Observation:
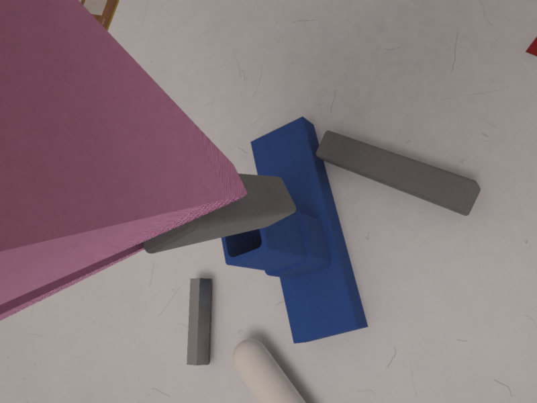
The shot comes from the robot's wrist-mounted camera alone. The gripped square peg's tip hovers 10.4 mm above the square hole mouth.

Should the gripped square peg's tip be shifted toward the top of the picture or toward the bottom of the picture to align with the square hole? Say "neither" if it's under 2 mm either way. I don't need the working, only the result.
Down
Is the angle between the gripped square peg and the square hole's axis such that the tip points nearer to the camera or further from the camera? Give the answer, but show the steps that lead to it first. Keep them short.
If it were straight, the gripped square peg would be seen about 33° from end-on
It's seen about 18° from end-on
Its back end leans 33 - 18 = 15° nearer to the camera, so its tip points further from the camera
Answer: Further
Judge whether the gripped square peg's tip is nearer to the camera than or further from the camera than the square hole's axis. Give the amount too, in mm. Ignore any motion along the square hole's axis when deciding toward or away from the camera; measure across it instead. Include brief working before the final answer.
Tip at x=272, y=201, square hole at x=241, y=233
Gap along the axis ≈ 10.4 mm
Pushed straight in, it lands at x=286, y=207
Its miss has a component of 34.6 px nearer to the camera
Scale that way ≈ 2.13 px/mm
Offset = 34.6 / 2.13 = 16.2 mm
Answer: 16.2 mm nearer
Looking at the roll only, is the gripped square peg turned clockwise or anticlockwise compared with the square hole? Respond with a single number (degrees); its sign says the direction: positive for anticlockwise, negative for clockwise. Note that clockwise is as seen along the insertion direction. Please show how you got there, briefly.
Across its tip, its midline runs from x=265, y=186 to x=280, y=217
Matched to the square hole, that would run from x=267, y=185 to x=278, y=218
So it's rolled about 8° anticlockwise
Answer: 8
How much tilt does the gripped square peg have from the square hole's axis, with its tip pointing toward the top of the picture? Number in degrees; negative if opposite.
9
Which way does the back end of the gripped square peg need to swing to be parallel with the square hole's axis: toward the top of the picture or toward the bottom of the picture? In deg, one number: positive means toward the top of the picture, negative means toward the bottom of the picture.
9
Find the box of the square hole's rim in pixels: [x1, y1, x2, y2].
[222, 207, 263, 259]
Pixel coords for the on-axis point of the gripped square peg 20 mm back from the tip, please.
x=253, y=203
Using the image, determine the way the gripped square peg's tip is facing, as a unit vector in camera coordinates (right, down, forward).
[0.32, -0.03, 0.95]
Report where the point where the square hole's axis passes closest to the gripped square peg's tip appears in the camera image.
x=226, y=229
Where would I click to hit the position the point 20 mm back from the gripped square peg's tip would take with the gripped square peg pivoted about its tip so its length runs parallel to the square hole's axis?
x=241, y=190
